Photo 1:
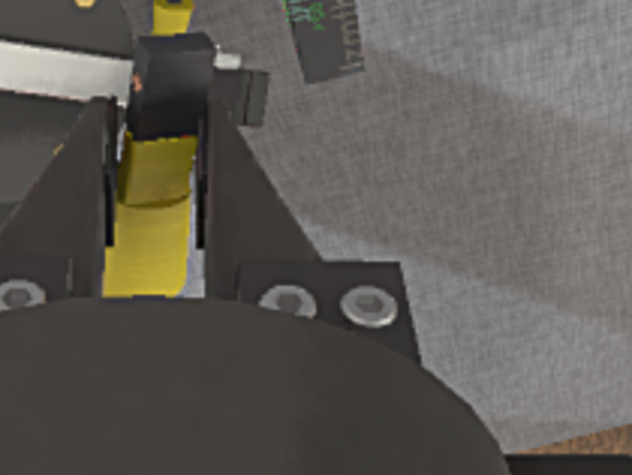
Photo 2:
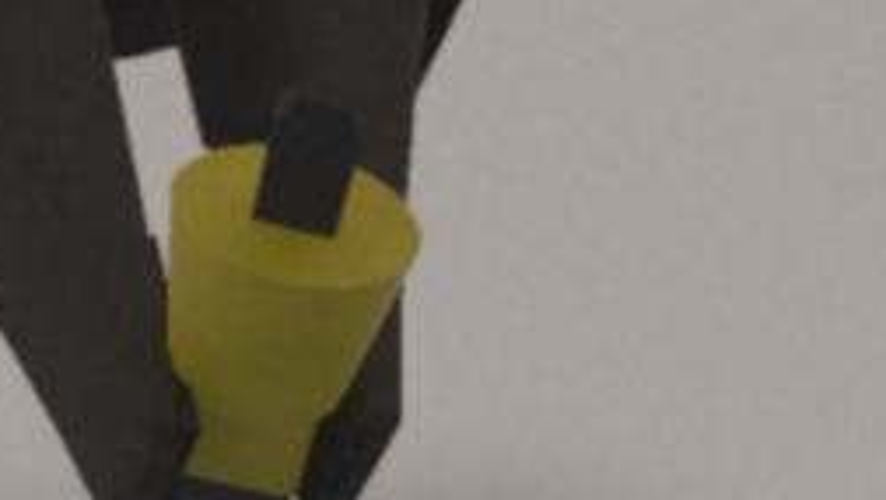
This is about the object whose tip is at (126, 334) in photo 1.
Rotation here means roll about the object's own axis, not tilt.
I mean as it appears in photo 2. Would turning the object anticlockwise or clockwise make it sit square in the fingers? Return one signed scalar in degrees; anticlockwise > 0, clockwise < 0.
23

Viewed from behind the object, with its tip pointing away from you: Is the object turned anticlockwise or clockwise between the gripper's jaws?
Anticlockwise

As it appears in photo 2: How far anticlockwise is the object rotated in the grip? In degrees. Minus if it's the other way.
-23

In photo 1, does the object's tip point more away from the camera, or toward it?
Away

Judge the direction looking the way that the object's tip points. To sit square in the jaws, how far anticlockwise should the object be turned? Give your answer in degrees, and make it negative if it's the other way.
-23
